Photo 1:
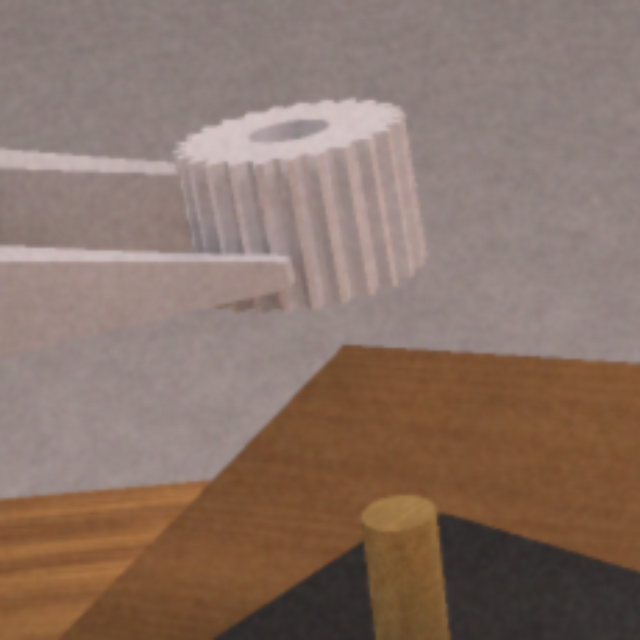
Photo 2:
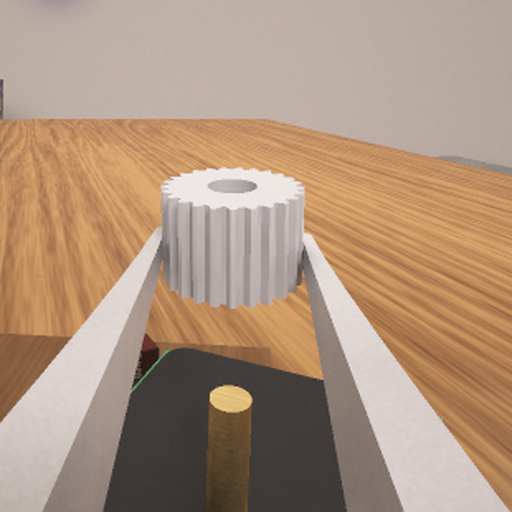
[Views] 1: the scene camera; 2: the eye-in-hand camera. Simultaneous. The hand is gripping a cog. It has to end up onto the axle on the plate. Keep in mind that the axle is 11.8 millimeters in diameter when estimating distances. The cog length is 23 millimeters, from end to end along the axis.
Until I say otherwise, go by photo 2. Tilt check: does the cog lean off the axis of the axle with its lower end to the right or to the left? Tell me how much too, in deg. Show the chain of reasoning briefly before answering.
Lower end at (231, 272)
20 mm back along its center line: (232, 196)
If it were straight, that would be at (234, 194)
The difference has a component of 2.4 px to the left
At about 4.05 px/mm, that's 2.4 / 4.05 = 0.6 mm
Its tail end leans asin(0.6 / 20) = 2° that way, so its lower end points to the right
Answer: 2° right
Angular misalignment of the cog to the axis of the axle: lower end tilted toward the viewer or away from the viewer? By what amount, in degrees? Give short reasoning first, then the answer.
Lower end at (231, 272)
20 mm back along its center line: (232, 196)
If it were straight, that would be at (234, 194)
The difference has a component of 1.4 px toward the viewer
At about 0.96 px/mm, that's 1.4 / 0.96 = 1.5 mm
Its tail end leans asin(1.5 / 20) = 4° that way, so its lower end points away from the viewer
Answer: 4° away
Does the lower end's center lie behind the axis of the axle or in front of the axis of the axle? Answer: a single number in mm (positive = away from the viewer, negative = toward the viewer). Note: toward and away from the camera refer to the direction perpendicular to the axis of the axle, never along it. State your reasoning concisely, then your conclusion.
Photo 2: lower end at (231, 272), axle at (230, 398)
Photo 1: lower end at (314, 272), axle at (398, 513)
Let g be the gap along the axis, d the offset away from photo 2's camera, and s the offset to the right in photo 2
s ≈ -0.8 mm
In photo 2 it looks 27.9 mm out along the axis: 0.84 g + 0.55 d = 27.9
In photo 1 it looks -8.6 mm across the axis (right is positive): 0.9 d - 0.44 s = -8.6
Solving: g = 39.7 mm, d = -9.9 mm
Answer: -9.9
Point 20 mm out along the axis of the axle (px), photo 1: (385, 397)
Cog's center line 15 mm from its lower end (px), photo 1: (297, 179)
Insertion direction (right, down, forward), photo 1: [0.09, 0.94, 0.34]
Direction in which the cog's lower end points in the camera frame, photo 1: [0.15, 0.95, 0.28]
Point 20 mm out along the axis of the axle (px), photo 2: (233, 329)
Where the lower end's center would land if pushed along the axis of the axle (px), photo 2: (226, 422)
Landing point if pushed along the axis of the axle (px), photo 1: (342, 504)
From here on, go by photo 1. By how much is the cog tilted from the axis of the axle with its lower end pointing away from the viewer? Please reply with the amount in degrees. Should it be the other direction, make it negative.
-3
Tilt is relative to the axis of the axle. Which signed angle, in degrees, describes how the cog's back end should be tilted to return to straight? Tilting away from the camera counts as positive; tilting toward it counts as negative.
-3°
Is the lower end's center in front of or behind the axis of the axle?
Behind
